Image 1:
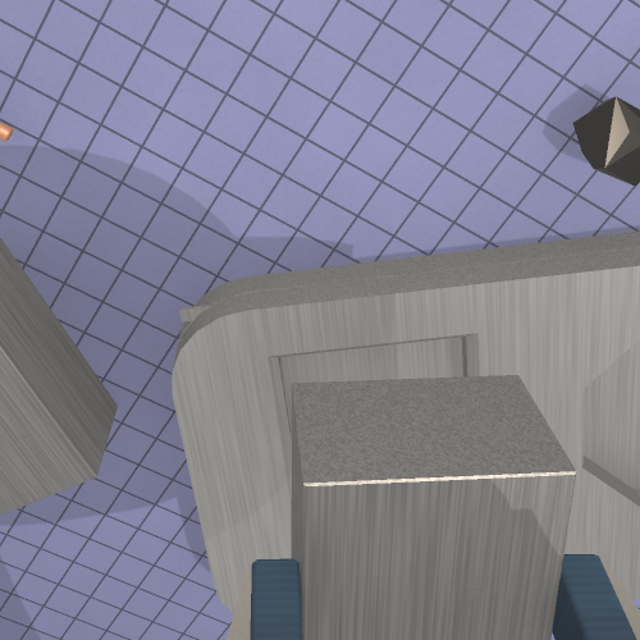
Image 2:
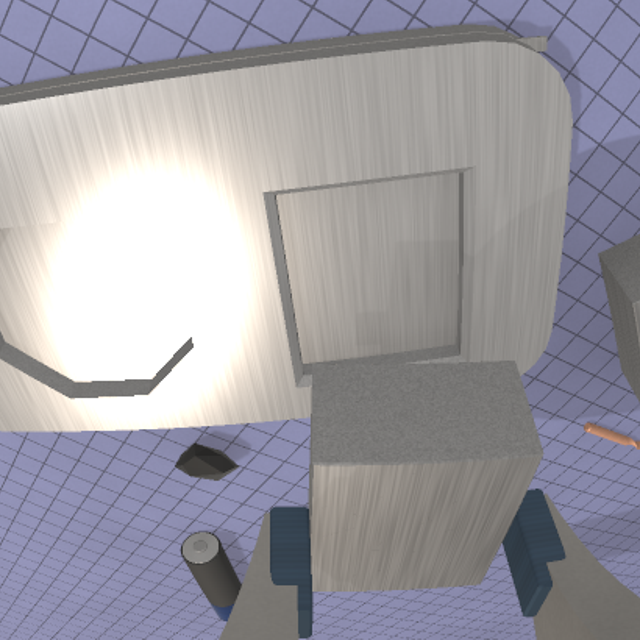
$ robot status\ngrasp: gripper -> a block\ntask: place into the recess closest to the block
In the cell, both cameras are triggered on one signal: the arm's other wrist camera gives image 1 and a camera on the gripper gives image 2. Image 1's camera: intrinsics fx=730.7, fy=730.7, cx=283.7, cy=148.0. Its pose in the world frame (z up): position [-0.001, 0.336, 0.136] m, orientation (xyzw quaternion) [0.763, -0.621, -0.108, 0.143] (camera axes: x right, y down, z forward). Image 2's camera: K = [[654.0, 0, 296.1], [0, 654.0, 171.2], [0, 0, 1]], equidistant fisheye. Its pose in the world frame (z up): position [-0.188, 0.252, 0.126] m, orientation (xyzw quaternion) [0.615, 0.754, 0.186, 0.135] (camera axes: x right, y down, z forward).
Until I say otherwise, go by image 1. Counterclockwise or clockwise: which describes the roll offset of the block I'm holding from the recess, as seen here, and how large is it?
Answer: Clockwise, 7°.

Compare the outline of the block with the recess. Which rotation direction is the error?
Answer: Clockwise

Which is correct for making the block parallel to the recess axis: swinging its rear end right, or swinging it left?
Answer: left

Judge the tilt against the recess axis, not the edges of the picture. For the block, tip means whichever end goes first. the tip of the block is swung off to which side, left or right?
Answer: left

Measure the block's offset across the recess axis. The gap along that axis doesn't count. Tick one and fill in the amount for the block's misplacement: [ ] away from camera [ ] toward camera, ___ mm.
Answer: Toward camera, 17.2 mm

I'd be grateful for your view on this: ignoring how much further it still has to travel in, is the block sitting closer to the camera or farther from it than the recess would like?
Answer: closer

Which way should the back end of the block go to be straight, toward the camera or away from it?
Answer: Away from the camera, by 2°.

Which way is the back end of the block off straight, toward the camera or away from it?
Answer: Toward the camera, by 2°.

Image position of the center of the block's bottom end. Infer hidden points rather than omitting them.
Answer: [398, 499]

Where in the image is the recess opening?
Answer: [382, 450]

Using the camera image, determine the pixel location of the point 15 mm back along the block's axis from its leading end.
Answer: [419, 576]

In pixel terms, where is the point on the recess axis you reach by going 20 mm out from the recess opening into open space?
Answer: [397, 529]

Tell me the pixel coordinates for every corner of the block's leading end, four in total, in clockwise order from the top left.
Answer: [291, 382], [517, 373], [491, 601], [290, 612]

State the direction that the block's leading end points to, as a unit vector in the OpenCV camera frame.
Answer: [-0.06, -0.31, 0.95]

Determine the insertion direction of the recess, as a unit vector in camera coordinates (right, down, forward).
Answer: [-0.01, -0.35, 0.94]

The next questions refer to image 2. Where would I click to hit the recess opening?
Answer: [378, 289]

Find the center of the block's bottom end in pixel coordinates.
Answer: [401, 444]

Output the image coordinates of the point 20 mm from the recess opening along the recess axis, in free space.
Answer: [391, 351]

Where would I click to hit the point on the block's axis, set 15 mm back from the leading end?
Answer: [408, 507]

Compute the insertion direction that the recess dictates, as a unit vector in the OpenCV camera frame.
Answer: [-0.03, -0.45, 0.89]

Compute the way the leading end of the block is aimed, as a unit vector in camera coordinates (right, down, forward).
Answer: [0.02, -0.49, 0.87]

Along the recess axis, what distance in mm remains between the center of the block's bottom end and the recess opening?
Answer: 29.4 mm

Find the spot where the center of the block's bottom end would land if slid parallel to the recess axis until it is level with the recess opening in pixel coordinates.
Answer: [382, 348]

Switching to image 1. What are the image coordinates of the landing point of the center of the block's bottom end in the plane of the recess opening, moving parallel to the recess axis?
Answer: [375, 384]
